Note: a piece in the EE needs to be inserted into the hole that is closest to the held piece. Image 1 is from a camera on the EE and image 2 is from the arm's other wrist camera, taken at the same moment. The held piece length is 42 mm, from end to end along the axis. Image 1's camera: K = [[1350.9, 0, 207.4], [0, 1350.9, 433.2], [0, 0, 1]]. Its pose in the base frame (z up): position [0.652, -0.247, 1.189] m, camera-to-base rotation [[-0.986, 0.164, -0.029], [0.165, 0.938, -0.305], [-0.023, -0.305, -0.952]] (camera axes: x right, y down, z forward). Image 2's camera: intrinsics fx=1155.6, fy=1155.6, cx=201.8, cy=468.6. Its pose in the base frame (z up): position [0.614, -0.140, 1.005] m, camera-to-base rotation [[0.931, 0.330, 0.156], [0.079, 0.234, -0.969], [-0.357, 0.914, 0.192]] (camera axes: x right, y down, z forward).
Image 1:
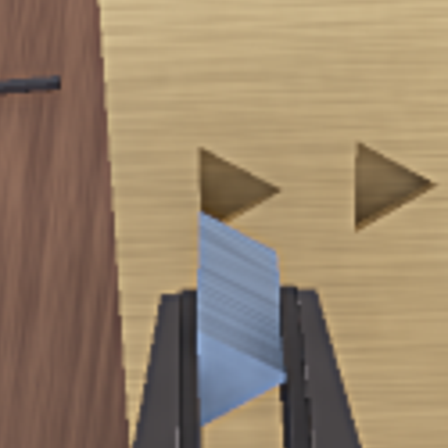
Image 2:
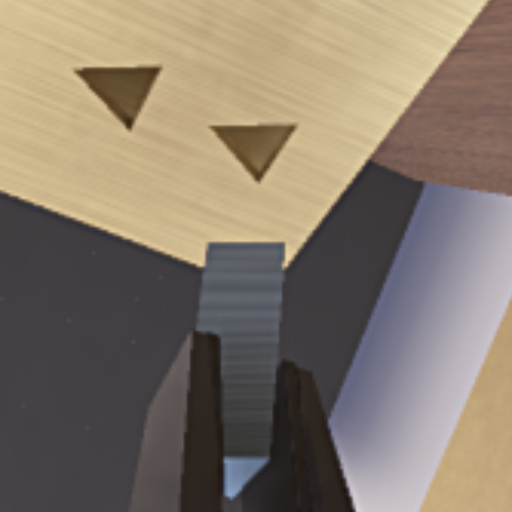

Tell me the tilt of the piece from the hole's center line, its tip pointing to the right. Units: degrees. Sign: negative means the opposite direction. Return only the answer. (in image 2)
0

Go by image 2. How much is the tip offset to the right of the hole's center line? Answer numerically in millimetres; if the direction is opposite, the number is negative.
+0.7
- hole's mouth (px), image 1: (227, 192)
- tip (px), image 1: (225, 252)
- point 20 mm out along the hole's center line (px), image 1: (229, 234)
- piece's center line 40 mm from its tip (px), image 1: (229, 370)
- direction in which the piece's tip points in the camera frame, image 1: [0.00, -0.48, 0.88]
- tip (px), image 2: (247, 258)
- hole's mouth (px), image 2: (255, 145)
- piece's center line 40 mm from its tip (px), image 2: (228, 459)
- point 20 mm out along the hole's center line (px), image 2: (246, 226)
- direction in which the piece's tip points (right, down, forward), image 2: [0.09, -0.83, 0.54]
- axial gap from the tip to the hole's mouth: 27.2 mm
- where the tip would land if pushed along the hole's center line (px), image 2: (259, 146)
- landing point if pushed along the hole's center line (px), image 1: (223, 193)
